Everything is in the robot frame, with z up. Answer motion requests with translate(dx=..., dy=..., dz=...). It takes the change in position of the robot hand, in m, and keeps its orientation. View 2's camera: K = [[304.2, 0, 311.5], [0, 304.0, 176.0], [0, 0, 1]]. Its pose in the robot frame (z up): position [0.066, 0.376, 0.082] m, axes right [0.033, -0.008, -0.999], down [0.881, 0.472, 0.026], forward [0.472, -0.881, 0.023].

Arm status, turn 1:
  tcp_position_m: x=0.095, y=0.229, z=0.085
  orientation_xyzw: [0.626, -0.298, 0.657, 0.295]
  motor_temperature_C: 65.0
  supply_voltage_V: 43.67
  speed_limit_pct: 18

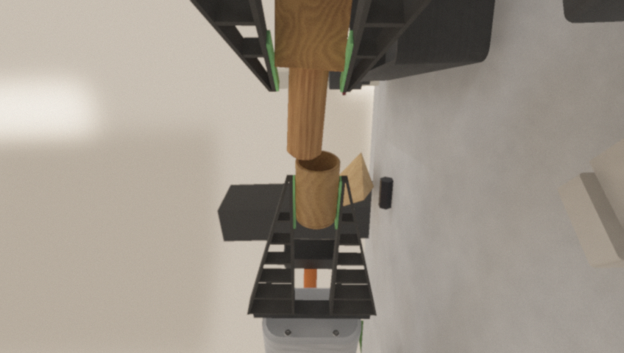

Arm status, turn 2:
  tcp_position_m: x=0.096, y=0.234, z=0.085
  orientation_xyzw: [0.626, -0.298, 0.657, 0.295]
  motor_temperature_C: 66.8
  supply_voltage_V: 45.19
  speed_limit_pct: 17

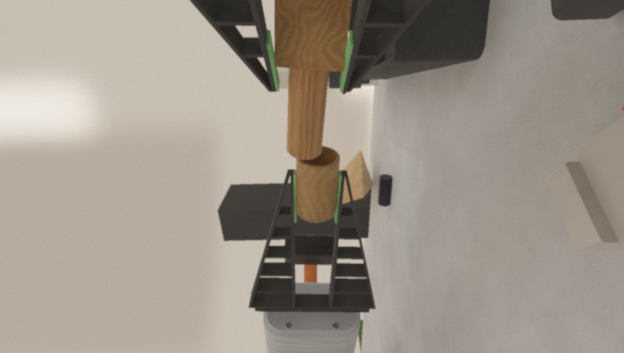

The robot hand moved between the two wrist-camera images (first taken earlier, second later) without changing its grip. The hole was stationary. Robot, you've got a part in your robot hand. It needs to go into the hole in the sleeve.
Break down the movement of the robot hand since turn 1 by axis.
x=0.001, y=0.005, z=0.000
